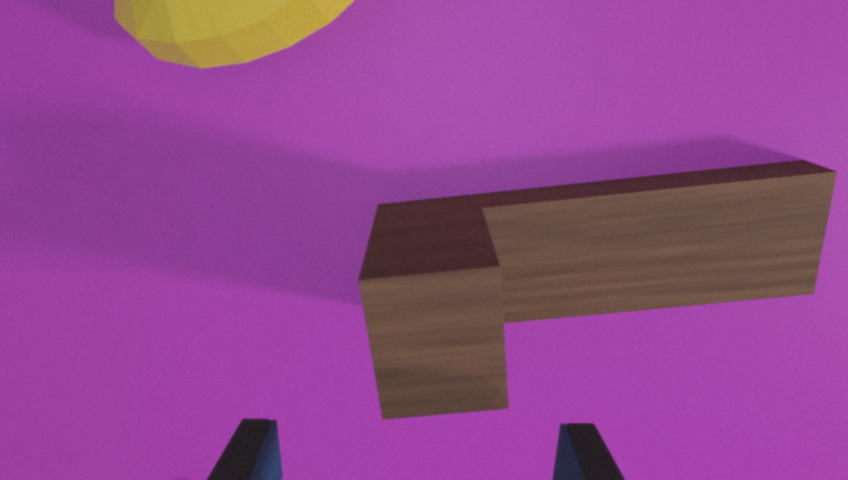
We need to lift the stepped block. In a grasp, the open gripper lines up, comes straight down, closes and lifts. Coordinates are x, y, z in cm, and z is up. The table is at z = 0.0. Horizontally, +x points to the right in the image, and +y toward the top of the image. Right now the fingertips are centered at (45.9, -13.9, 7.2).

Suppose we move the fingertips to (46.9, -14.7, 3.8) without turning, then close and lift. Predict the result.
It slips out as the fingers close.

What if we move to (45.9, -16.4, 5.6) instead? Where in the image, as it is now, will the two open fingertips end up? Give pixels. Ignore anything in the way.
(301, 474) and (536, 477)

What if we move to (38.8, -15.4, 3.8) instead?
(97, 407) and (316, 410)
